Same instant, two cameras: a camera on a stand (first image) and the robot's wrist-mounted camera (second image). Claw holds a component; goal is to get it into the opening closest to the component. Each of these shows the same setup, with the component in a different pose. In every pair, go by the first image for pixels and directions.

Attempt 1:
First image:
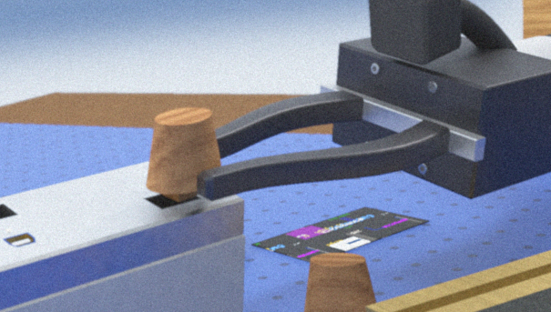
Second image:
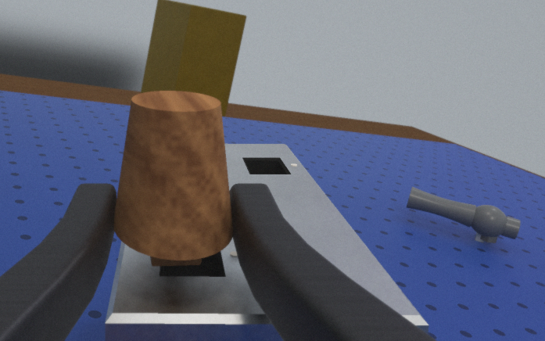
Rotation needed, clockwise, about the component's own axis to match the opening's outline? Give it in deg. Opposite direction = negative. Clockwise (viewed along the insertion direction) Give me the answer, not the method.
7
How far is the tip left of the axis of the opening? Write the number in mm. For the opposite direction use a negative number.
-5.0
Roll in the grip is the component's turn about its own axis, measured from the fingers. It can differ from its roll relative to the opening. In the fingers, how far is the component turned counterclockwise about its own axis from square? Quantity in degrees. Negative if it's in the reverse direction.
7
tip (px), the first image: x=185, y=193
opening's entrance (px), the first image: x=172, y=198
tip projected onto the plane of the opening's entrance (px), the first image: x=185, y=199

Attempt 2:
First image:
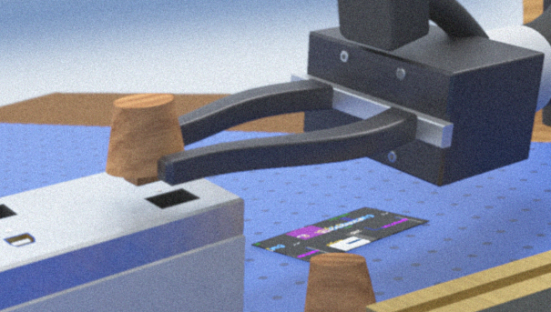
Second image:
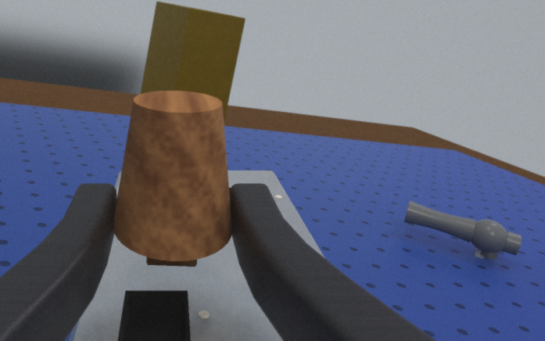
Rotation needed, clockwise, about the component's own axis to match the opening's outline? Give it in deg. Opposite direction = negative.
0
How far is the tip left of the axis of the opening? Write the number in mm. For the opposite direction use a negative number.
9.6
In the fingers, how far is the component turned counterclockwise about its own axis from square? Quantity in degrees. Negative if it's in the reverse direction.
0
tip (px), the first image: x=147, y=179
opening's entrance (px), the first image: x=172, y=198
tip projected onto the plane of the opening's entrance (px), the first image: x=147, y=201

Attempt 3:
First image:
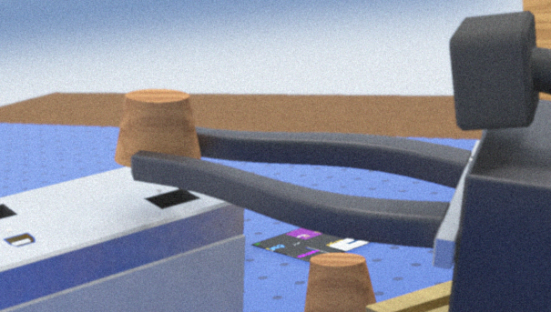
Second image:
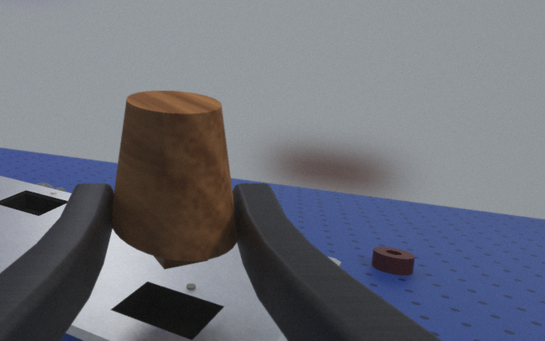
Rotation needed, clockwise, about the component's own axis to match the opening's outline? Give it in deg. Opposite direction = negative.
-36
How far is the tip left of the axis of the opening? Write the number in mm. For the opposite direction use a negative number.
5.5
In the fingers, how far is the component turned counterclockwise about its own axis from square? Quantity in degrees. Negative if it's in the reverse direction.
23
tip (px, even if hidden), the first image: x=157, y=172
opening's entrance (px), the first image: x=172, y=198
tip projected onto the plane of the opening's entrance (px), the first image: x=158, y=195

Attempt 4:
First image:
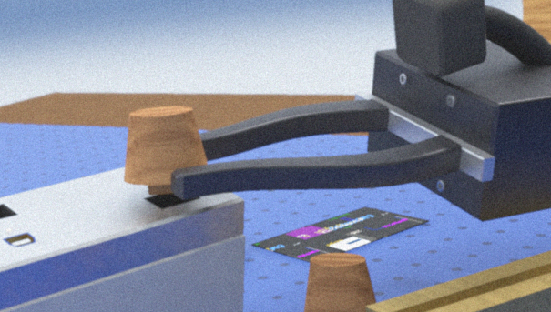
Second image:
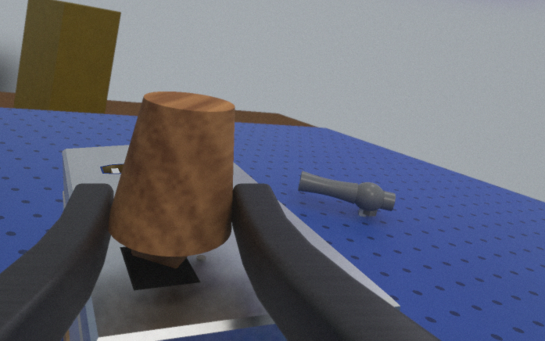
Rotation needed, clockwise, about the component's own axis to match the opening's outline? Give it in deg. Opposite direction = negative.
-34
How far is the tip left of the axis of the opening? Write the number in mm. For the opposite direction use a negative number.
1.6
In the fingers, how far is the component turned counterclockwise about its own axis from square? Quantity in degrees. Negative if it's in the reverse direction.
-20
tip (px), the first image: x=168, y=190
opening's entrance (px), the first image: x=172, y=198
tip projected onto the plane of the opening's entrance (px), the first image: x=168, y=196

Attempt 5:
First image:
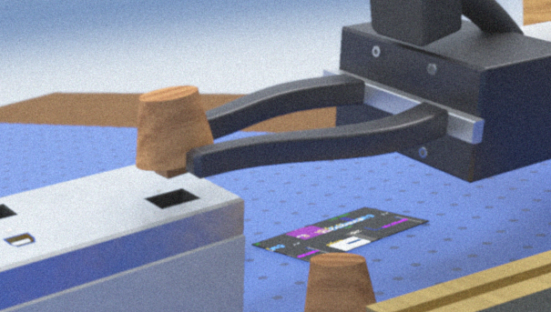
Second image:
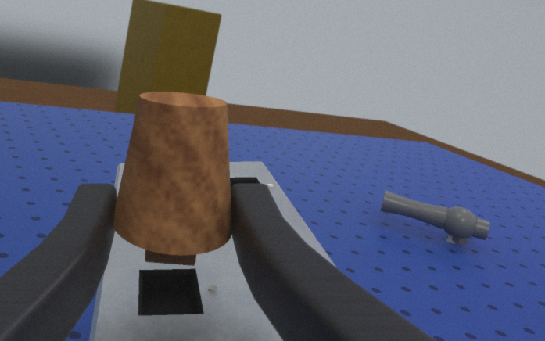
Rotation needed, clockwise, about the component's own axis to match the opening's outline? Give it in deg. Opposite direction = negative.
-3
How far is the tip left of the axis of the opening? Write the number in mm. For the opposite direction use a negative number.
-2.1
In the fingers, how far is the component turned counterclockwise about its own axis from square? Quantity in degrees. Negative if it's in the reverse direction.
0
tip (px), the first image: x=177, y=171
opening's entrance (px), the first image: x=172, y=198
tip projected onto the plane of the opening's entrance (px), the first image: x=177, y=196

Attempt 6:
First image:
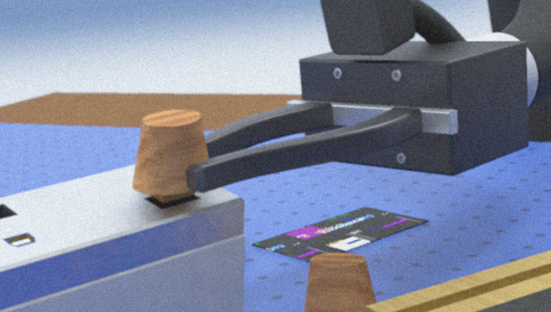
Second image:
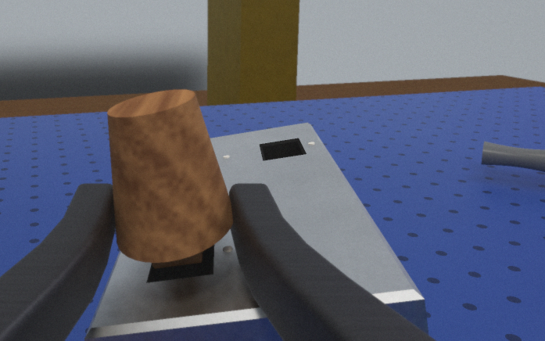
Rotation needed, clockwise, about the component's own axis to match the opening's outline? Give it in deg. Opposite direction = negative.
0
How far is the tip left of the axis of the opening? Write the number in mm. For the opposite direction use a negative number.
-0.1
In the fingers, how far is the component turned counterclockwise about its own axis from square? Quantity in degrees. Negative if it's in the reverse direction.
-6
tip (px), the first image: x=172, y=194
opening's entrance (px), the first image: x=172, y=198
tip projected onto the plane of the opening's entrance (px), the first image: x=172, y=198
